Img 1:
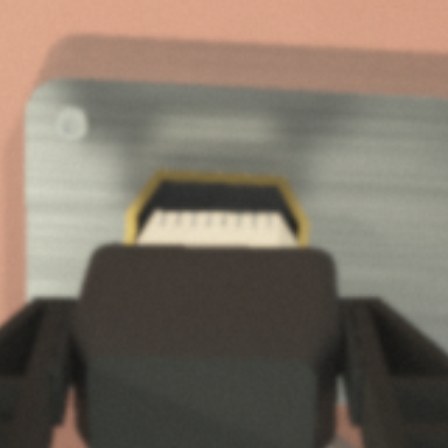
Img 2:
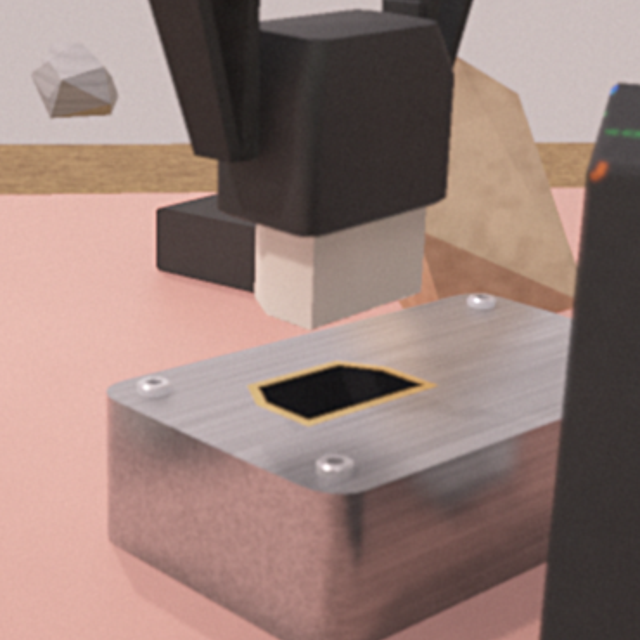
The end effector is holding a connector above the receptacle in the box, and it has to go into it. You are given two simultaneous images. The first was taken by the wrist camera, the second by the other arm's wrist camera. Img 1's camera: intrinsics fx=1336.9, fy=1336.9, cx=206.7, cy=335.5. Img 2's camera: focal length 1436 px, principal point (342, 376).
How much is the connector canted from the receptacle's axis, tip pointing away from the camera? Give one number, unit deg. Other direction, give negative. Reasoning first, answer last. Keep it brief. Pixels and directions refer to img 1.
If it were straight, the connector would be seen about 25° from end-on
It's seen about 27° from end-on
Its tail end leans 27 - 25 = 2° away from the camera, so its tip points toward the camera
So: -2
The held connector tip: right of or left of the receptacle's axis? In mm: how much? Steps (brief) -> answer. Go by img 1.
Tip at (217, 260), receptacle at (217, 229)
Gap along the axis ≈ 11.2 mm
Pushed straight in, it lands at (217, 221)
Its miss has a component of 0.0 px right
Scale that way ≈ 8.17 px/mm
Offset = 0.0 / 8.17 = 0.0 mm
So: 0.0 mm
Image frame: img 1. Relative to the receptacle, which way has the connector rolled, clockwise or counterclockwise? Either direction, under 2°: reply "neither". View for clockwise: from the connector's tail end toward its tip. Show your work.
Across its tip, its midline runs from (131, 258) to (303, 262)
Matched to the receptacle, that would run from (131, 254) to (303, 266)
So it's rolled about 3° counterclockwise
So: Counterclockwise
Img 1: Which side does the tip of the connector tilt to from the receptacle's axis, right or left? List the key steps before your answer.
Tip at (217, 260)
30 mm back along its center line: (202, 401)
If it were straight, that would be at (217, 392)
The difference has a component of 14.7 px left
At about 10.5 px/mm, that's 14.7 / 10.5 = 1.4 mm
Its tail end leans asin(1.4 / 30) = 3° that way, so its tip points right
So: Right
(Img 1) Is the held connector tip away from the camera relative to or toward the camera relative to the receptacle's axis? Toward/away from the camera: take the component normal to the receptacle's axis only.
Toward
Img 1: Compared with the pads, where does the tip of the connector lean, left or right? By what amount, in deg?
Right, 3°
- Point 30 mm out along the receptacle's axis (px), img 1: (217, 345)
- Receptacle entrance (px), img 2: (333, 388)
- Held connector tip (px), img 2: (330, 299)
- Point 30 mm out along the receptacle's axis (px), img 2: (344, 145)
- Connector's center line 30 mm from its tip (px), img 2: (340, 47)
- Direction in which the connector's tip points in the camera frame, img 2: [-0.04, 0.92, 0.38]
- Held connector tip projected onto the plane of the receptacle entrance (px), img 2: (327, 386)
